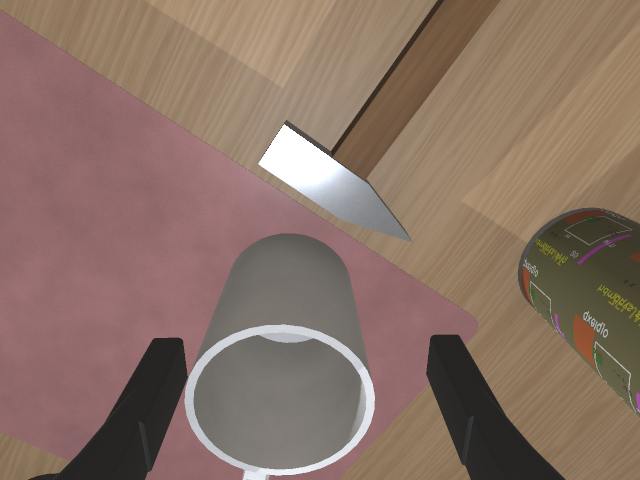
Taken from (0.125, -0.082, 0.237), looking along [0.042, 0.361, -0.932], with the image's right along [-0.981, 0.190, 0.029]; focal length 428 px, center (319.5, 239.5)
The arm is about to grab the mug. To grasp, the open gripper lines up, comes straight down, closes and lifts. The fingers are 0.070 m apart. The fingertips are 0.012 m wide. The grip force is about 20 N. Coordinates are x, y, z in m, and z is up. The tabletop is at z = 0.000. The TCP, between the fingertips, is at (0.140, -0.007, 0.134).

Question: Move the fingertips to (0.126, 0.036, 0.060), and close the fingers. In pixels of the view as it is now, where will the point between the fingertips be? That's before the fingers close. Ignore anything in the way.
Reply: (355, 330)

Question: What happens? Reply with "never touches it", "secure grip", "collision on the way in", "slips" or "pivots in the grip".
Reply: secure grip

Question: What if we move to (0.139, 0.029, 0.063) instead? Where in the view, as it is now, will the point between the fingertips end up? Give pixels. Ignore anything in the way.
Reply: (324, 325)

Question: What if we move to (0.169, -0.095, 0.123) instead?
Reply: (119, 50)
